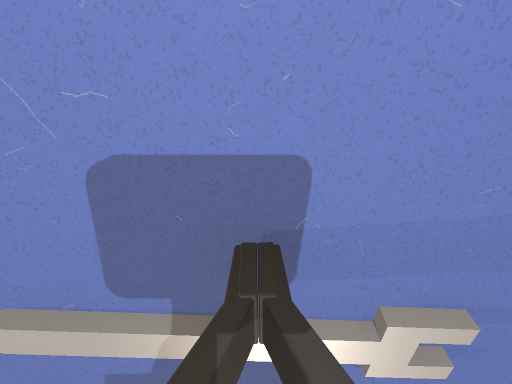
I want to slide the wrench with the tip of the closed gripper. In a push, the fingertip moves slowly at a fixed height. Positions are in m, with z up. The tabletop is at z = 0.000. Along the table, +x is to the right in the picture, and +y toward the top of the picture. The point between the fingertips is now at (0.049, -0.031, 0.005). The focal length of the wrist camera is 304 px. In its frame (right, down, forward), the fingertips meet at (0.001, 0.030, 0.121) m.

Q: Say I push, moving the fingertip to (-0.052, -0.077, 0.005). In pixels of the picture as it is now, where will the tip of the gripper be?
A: (42, 339)

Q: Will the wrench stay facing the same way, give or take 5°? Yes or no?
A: No

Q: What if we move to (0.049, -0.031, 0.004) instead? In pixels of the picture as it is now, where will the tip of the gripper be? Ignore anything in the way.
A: (257, 264)

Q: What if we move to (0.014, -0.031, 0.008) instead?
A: (168, 272)
